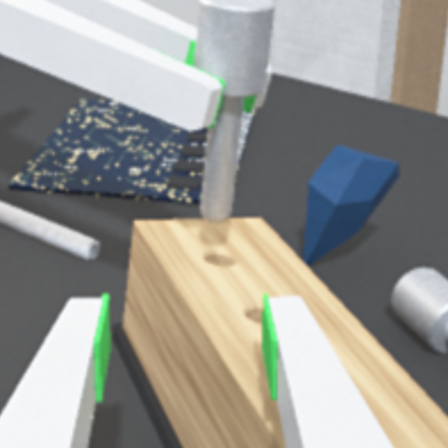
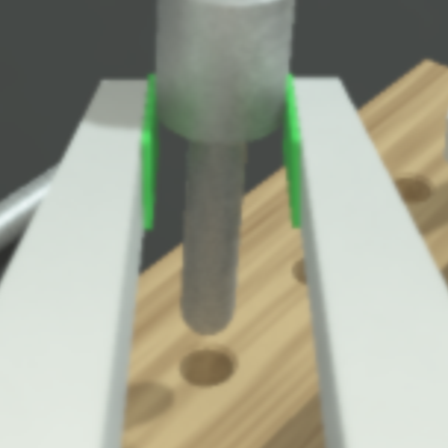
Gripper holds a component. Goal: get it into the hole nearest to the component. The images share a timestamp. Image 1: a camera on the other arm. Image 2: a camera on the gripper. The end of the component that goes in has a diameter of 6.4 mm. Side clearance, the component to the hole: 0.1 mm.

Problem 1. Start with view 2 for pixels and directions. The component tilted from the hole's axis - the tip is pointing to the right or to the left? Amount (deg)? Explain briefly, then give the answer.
Tip at (206, 328)
30 mm back along its center line: (219, 106)
If it were straight, that would be at (204, 104)
The difference has a component of 15.7 px to the right
At about 9.27 px/mm, that's 15.7 / 9.27 = 1.7 mm
Its tail end leans asin(1.7 / 30) = 3° that way, so its tip points to the left
So: 3° left
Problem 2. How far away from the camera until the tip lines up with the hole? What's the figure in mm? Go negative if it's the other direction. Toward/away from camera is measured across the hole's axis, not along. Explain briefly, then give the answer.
View 2: tip at (206, 328), hole at (206, 363)
View 1: tip at (214, 222), hole at (220, 258)
Let g be the gap along the axis, d the offset away from view 2's camera, and s the offset to the right in view 2
s ≈ 0.1 mm
In view 2 it looks 4.0 mm out along the axis: 0.75 g + 0.66 d = 4.0
In view 1 it looks 7.2 mm out along the axis: 0.9 g - 0.19 d - 0.38 s = 7.2
Solving: g = 7.5 mm, d = -2.5 mm
So: 2.5
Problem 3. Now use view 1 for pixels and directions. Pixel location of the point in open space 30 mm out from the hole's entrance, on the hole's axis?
(240, 121)
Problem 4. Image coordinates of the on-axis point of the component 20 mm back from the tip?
(224, 131)
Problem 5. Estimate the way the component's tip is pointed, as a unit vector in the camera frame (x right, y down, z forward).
[-0.08, 0.91, 0.42]
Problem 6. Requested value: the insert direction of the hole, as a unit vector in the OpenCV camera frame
[-0.12, 0.92, 0.37]
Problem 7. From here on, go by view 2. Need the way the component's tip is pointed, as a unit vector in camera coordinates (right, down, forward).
[-0.05, 0.91, 0.41]
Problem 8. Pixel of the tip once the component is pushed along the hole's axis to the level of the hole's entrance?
(206, 378)
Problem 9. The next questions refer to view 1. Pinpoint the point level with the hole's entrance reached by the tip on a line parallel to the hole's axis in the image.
(210, 254)
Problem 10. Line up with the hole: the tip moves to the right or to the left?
right
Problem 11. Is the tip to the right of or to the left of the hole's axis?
left
